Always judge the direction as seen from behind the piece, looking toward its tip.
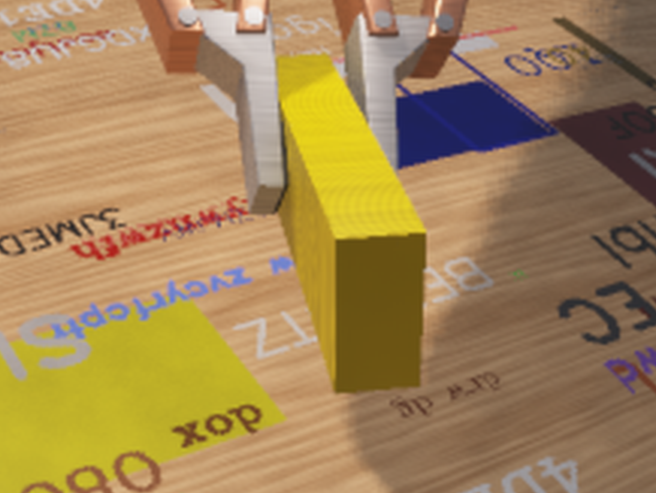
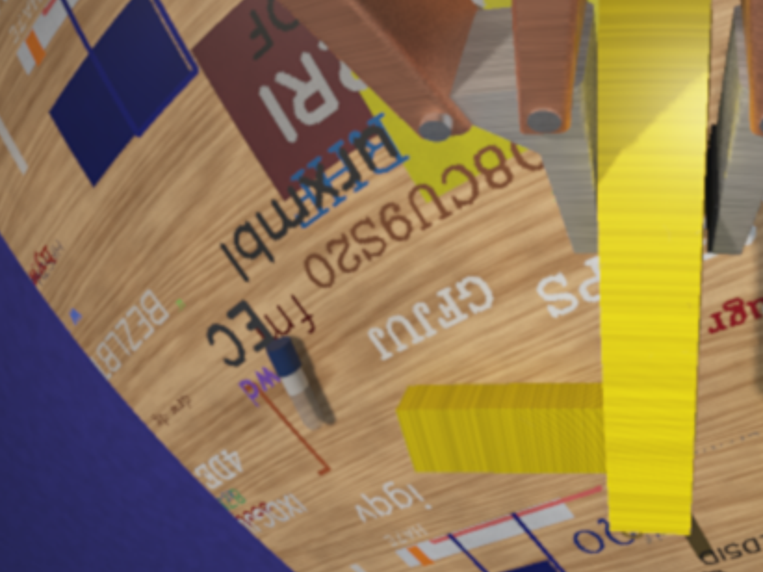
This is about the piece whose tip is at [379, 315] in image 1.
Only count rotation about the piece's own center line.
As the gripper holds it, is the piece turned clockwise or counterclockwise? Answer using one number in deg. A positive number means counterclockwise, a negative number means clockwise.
-5
